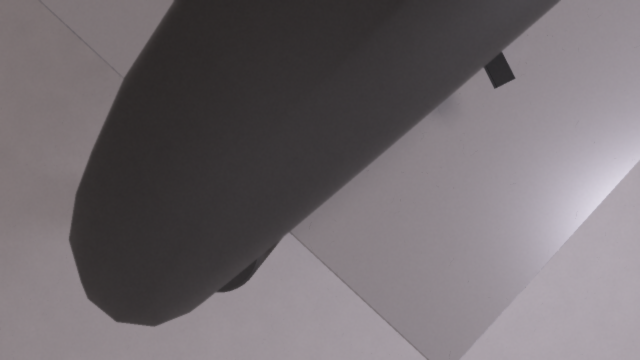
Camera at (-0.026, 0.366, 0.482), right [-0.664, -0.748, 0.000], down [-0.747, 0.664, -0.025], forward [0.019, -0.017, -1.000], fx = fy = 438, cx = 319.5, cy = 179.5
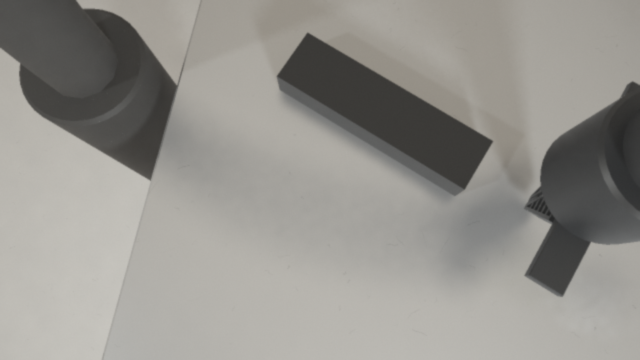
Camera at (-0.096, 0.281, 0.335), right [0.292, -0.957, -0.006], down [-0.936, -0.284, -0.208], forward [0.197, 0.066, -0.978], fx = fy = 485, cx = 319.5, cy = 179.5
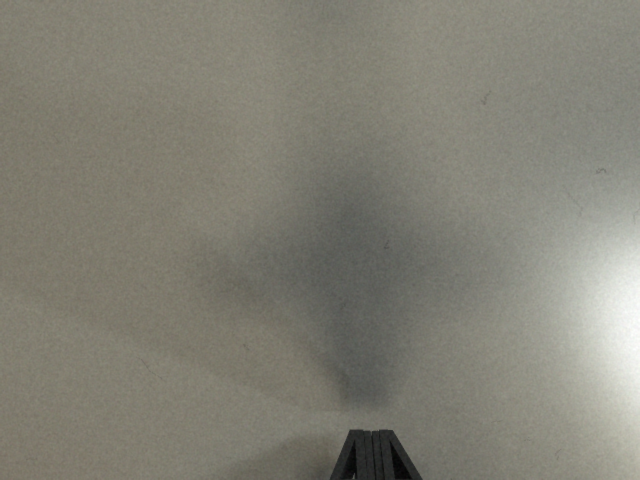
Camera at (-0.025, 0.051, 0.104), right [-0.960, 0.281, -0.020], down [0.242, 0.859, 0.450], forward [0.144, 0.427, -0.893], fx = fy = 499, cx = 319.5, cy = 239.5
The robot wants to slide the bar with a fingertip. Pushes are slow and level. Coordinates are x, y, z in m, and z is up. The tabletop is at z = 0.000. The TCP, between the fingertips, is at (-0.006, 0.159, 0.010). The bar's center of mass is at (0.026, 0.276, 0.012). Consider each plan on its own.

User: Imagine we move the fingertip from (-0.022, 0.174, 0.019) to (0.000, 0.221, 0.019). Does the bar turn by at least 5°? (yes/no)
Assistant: no

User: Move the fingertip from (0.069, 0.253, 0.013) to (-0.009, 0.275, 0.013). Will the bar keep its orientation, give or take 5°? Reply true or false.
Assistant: false

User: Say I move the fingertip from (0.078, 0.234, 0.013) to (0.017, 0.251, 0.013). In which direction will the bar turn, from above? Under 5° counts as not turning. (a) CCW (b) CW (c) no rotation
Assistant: b

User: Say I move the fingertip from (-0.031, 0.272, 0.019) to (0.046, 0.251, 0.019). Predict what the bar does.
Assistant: It slides, and turns counterclockwise by about 35° (seen from above).

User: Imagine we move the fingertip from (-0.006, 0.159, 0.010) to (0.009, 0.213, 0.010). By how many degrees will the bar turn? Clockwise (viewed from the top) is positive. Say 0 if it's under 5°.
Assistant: 0

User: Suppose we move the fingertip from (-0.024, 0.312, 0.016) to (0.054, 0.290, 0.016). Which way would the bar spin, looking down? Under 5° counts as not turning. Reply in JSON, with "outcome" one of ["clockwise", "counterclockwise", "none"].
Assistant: {"outcome": "clockwise"}

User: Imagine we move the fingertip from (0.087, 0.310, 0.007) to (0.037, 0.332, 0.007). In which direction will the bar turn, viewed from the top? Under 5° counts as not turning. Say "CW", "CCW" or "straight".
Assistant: CCW

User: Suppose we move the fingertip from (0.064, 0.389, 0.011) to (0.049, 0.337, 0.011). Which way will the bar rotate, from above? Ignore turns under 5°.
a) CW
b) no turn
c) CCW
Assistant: b

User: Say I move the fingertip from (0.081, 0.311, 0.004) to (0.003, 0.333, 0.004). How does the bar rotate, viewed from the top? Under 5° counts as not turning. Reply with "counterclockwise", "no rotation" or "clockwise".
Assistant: counterclockwise
